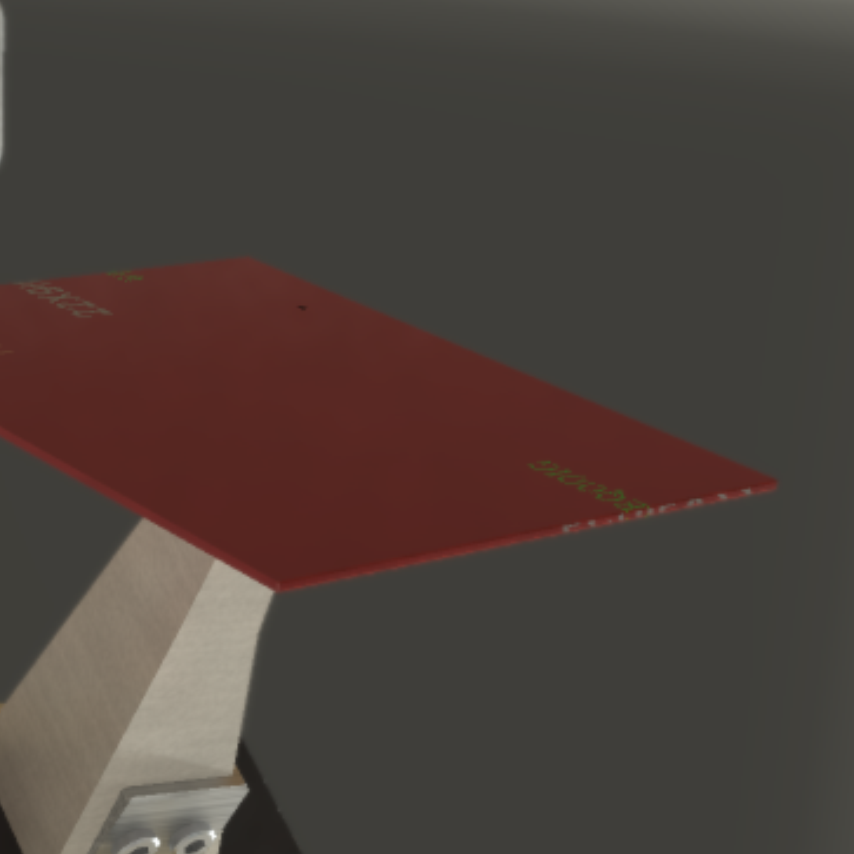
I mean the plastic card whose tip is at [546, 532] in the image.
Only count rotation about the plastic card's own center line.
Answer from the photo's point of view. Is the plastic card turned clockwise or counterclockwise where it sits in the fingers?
Counterclockwise

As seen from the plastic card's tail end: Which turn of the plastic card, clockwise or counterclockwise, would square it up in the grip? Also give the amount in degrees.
Counterclockwise, 8°

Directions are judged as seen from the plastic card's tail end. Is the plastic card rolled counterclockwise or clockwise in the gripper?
Clockwise
